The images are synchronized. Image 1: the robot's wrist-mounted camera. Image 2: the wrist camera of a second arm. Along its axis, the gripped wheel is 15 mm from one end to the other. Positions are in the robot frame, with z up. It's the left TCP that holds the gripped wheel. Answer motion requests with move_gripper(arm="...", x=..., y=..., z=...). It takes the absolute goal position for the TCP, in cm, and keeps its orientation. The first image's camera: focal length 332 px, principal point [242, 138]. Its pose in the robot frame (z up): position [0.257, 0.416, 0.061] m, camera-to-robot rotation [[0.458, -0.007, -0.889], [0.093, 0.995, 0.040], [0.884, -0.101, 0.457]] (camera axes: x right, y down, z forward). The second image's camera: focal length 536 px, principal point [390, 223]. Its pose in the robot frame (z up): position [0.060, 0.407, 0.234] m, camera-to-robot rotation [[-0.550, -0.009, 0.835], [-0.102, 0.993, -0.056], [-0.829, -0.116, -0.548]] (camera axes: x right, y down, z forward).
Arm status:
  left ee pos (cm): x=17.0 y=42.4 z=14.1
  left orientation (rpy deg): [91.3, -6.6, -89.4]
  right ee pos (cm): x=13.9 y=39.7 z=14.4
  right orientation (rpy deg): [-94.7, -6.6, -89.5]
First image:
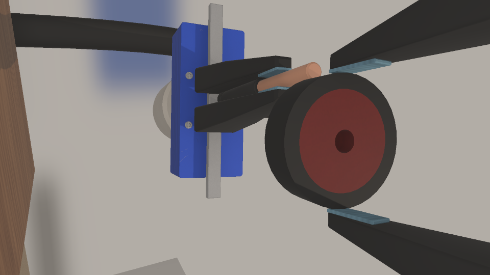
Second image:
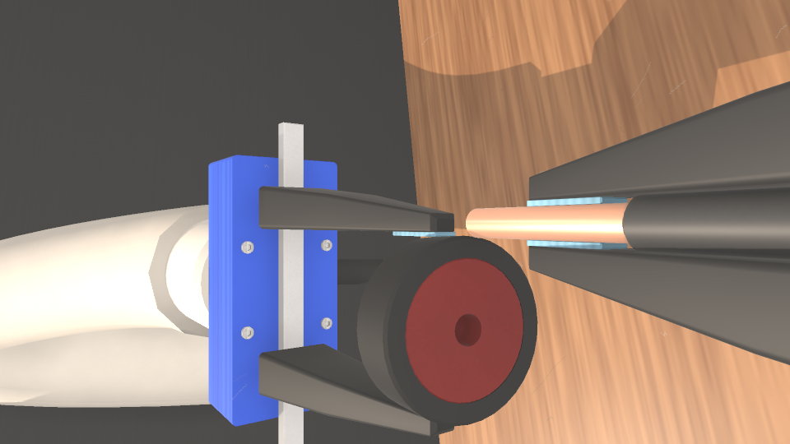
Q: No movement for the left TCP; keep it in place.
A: move_gripper(arm="left", x=17.0, y=42.4, z=14.1)

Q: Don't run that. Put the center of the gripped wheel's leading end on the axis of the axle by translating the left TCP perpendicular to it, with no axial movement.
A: move_gripper(arm="left", x=17.0, y=39.8, z=14.3)
